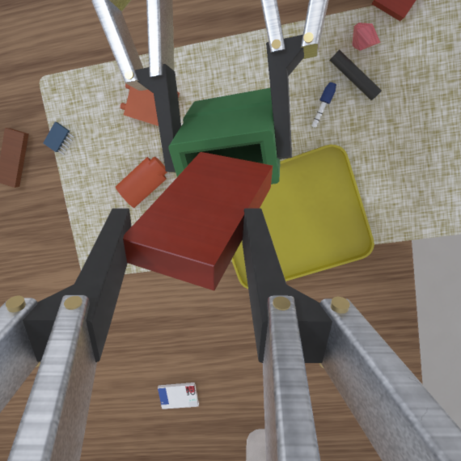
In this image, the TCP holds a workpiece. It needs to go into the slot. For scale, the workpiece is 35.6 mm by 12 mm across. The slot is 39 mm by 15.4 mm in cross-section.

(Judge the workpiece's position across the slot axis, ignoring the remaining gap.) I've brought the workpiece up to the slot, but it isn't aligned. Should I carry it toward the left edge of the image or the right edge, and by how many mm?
The left edge, 6 mm
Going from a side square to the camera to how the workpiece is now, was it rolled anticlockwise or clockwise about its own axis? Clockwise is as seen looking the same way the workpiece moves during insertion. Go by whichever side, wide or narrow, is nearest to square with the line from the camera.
Anticlockwise
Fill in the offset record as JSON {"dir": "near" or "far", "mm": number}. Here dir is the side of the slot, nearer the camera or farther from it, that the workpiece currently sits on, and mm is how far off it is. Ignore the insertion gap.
{"dir": "near", "mm": 5}
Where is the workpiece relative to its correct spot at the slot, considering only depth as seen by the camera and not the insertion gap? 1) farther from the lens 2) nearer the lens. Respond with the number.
2
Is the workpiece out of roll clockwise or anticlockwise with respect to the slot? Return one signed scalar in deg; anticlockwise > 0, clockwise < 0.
-13
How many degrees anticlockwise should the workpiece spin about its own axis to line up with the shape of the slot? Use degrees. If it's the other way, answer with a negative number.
13
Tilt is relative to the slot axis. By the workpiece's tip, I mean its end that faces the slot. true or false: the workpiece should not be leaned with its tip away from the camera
false
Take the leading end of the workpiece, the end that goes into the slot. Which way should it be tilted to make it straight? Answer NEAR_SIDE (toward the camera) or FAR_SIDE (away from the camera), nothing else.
FAR_SIDE
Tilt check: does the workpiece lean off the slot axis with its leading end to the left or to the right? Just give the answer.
Right
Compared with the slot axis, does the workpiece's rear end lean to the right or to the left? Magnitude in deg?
Left, 13 degrees
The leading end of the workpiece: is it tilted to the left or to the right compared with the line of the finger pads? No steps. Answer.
Right
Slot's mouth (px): (223, 164)
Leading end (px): (235, 169)
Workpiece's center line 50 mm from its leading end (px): (189, 232)
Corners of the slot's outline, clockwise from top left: (183, 155), (259, 145), (264, 173), (190, 181)
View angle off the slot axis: 27 degrees
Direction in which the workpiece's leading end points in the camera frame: [0.41, -0.56, 0.72]
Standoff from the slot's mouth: 12 mm
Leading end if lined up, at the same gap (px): (220, 175)
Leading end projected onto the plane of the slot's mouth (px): (237, 158)
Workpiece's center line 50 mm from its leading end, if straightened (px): (220, 231)
